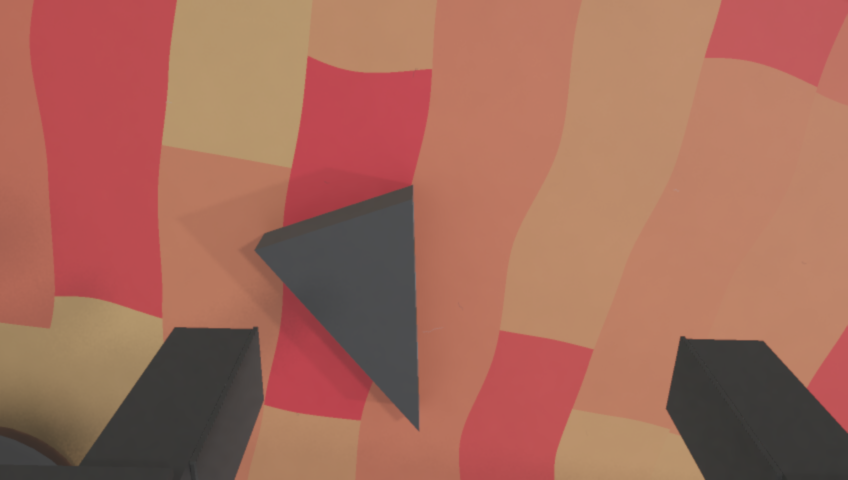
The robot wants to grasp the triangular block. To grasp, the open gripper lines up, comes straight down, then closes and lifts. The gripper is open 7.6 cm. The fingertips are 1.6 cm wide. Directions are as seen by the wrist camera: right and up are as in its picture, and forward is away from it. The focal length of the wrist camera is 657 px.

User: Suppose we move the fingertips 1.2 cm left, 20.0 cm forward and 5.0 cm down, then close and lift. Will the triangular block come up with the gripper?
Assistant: Yes

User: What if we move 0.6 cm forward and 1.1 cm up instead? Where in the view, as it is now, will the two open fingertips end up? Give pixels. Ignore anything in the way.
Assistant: (269, 303) and (660, 312)

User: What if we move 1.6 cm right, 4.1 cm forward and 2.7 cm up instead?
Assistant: (366, 223) and (673, 231)

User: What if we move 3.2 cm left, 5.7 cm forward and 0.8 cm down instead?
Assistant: (193, 355) and (474, 361)

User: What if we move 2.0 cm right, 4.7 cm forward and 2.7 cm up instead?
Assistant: (386, 222) and (681, 229)

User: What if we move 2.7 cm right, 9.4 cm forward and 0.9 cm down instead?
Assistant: (416, 337) and (647, 342)

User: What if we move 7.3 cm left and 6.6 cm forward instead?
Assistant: (64, 320) and (331, 326)

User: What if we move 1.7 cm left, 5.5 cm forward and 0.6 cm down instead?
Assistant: (251, 347) and (533, 353)

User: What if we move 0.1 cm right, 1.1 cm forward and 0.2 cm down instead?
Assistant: (280, 365) and (658, 373)
